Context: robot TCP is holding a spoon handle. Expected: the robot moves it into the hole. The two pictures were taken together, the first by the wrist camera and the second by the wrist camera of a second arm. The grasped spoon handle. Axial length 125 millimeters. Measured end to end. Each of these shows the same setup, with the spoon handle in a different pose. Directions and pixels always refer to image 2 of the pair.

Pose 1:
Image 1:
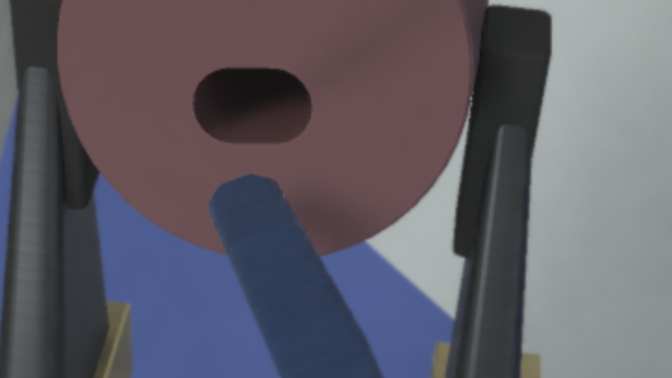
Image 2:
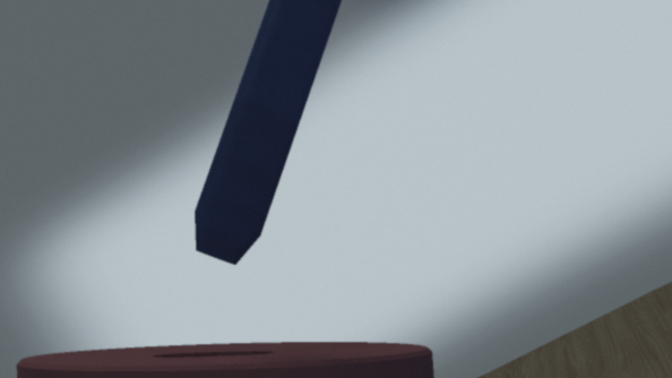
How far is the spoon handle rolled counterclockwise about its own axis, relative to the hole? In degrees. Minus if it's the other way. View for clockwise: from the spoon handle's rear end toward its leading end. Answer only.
13.9
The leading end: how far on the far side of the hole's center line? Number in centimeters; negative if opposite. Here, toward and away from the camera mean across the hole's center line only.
-0.60
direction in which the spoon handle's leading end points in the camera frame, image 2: [-0.34, 0.93, -0.12]

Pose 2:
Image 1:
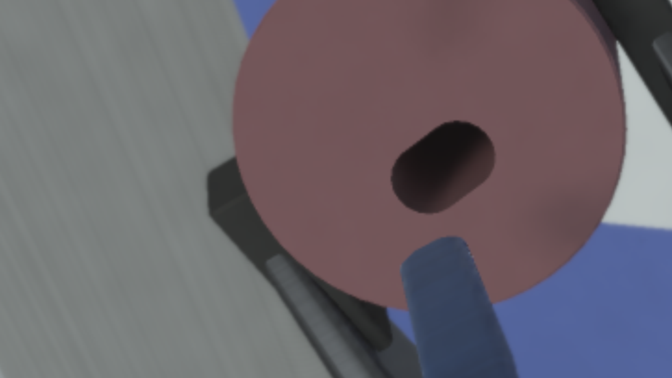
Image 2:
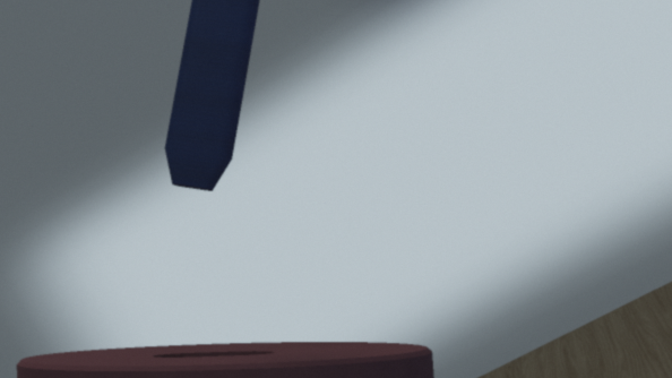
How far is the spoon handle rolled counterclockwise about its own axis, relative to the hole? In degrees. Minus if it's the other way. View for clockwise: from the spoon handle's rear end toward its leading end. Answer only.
-12.6
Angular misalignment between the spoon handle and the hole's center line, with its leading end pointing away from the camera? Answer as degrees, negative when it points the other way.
-1.2
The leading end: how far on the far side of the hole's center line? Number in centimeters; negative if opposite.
-0.27
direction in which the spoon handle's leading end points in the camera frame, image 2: [-0.18, 0.97, -0.14]

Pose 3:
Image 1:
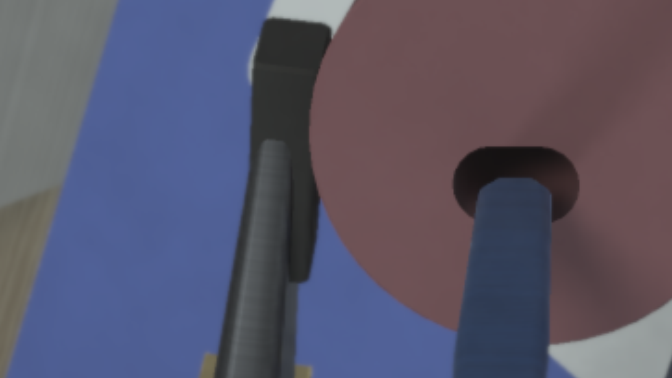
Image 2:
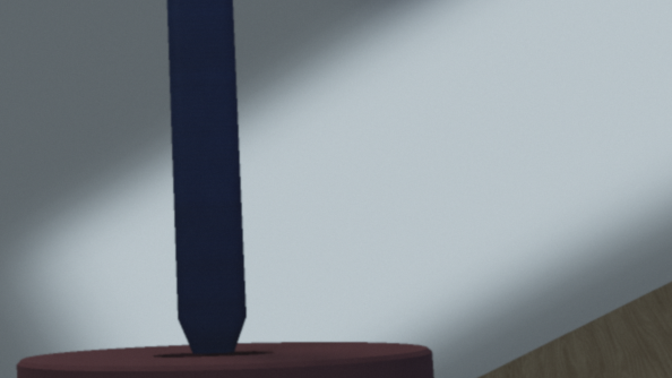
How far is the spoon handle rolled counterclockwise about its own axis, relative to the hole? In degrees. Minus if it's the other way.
0.0
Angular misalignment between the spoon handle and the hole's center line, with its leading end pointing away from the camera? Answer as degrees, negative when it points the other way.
0.0
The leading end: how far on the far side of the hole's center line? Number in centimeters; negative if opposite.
0.00
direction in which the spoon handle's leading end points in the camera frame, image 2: [0.03, 0.99, -0.13]

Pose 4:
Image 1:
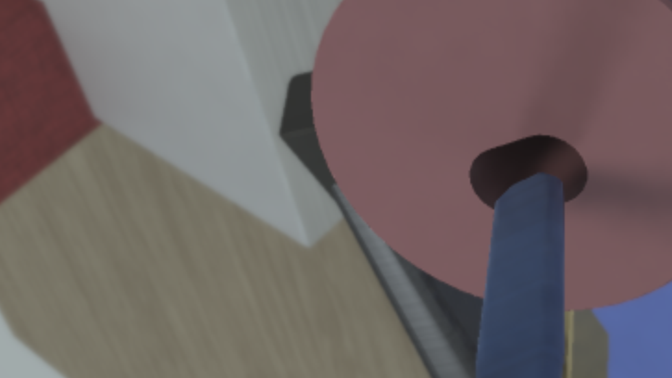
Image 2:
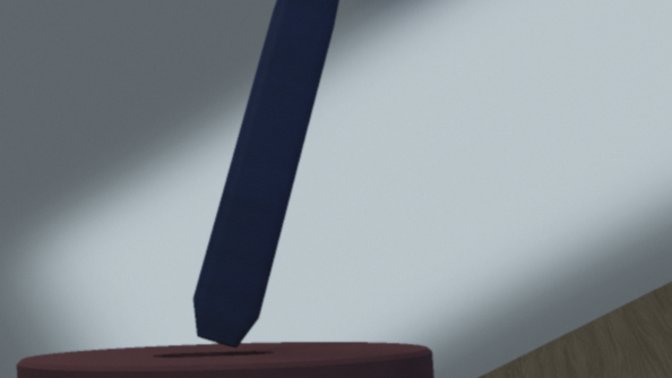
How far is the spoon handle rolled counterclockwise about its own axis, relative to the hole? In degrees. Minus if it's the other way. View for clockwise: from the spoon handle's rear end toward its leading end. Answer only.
1.2
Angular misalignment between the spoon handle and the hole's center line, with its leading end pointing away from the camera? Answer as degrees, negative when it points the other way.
-9.7
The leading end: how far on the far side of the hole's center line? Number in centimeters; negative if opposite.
-0.05
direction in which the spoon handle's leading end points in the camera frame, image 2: [-0.27, 0.92, -0.27]

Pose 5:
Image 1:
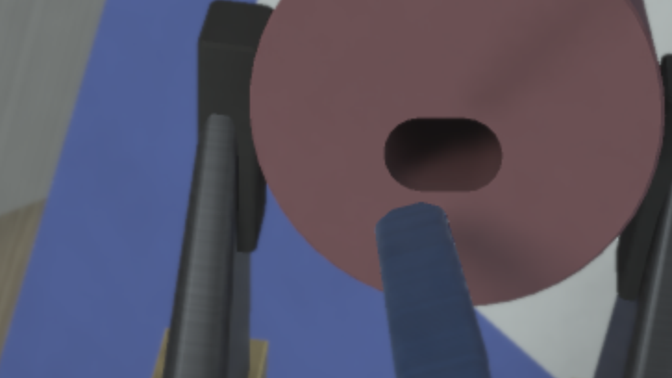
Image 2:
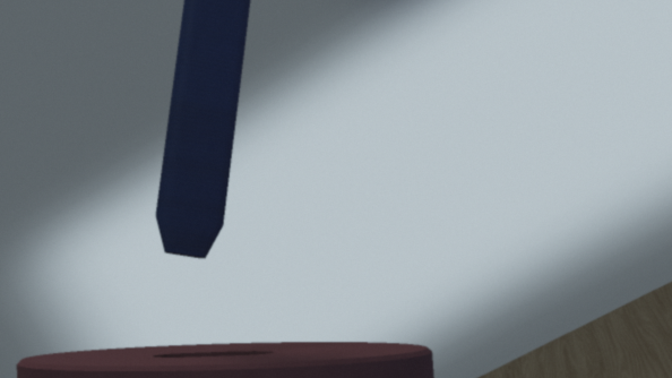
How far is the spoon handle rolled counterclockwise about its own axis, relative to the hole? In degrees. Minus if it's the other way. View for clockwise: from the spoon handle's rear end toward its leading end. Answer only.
12.5
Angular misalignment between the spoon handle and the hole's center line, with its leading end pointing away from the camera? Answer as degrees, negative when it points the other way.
-3.3
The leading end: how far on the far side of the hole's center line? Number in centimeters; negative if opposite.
-0.33
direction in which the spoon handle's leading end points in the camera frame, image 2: [-0.13, 0.98, -0.18]

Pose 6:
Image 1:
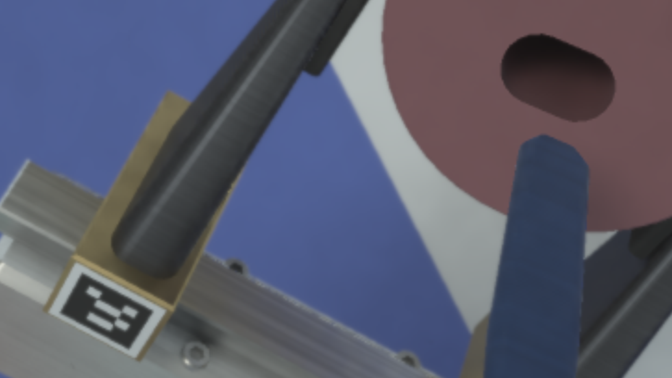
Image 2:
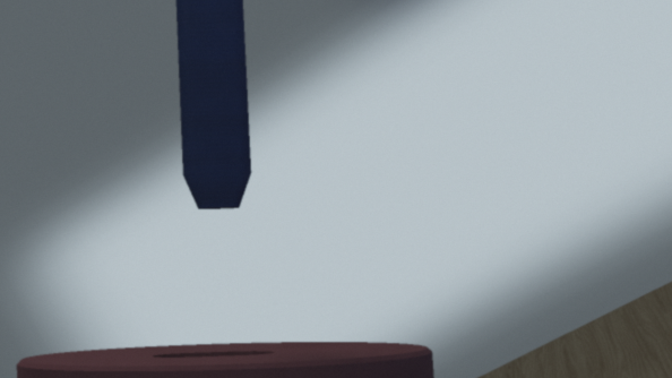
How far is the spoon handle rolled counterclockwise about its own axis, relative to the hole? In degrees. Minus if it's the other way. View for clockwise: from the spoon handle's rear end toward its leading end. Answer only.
0.0
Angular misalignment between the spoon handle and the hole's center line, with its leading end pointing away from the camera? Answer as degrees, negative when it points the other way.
0.3
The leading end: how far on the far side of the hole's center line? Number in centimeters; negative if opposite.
-0.14
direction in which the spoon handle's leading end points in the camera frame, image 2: [0.04, 0.99, -0.13]
